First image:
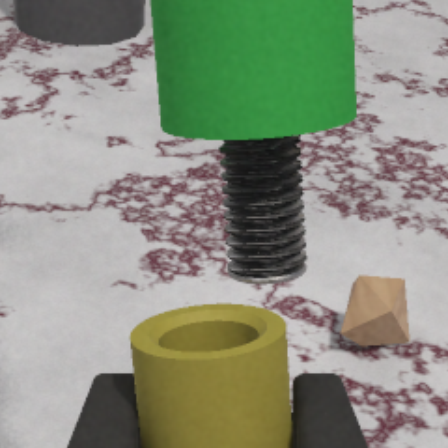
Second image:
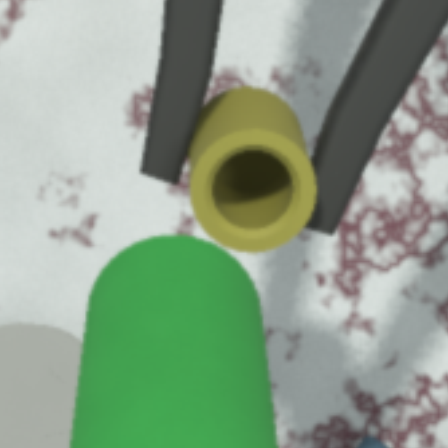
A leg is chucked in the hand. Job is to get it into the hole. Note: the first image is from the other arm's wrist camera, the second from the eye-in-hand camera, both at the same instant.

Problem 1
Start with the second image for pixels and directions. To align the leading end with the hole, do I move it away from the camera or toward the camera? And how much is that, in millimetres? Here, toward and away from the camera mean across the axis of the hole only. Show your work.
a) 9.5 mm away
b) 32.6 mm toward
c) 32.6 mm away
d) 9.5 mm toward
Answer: The second image: leading end at (174, 269), hole at (252, 192)
The first image: leading end at (267, 272), hole at (208, 329)
Let g be the gap along the axis, d the offset away from the second image's camera, and s the offset to the right in the second image
s ≈ -11.7 mm
In the second image it looks 8.7 mm out along the axis: 0.3 g + 0.95 d + 0.08 s = 8.7
In the first image it looks 6.4 mm out along the axis: 0.94 g + 0.33 d - 0.12 s = 6.4
Solving: g = 2.0 mm, d = 9.5 mm
So: d
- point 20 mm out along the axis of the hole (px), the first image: (193, 152)
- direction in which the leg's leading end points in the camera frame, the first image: [0.07, 0.95, 0.31]
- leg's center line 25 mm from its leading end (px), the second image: (174, 337)
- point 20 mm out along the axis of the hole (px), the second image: (260, 239)
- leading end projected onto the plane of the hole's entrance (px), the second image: (174, 264)
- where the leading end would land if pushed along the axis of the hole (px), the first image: (268, 288)
